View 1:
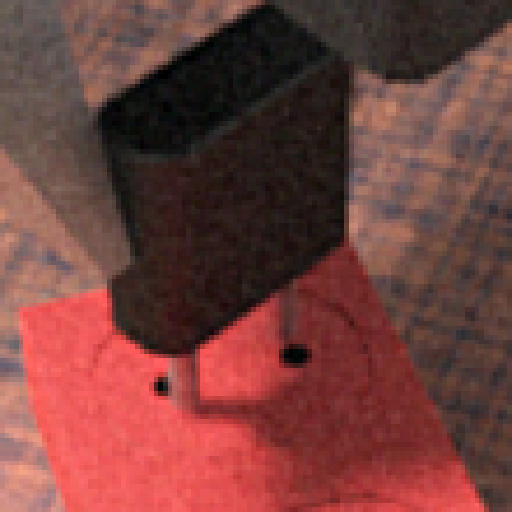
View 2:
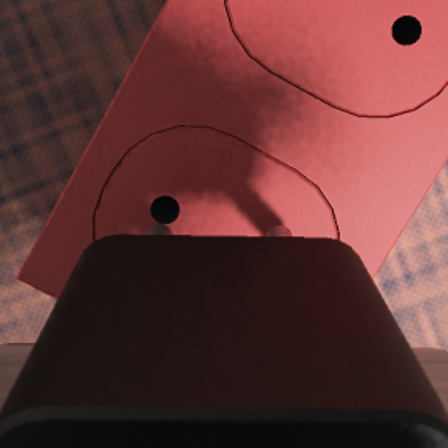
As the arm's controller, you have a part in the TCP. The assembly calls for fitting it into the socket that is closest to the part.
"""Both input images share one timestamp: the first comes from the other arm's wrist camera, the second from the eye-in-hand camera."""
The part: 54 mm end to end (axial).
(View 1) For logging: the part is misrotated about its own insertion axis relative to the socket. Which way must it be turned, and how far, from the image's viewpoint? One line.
clockwise 28 degrees
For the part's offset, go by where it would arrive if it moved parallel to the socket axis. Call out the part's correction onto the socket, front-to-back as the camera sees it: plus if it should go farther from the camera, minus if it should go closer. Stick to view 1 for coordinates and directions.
+1 mm
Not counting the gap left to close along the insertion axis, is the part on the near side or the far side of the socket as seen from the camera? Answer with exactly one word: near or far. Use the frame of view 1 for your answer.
near
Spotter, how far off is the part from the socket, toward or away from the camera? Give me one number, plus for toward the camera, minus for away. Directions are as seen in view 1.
+1 mm
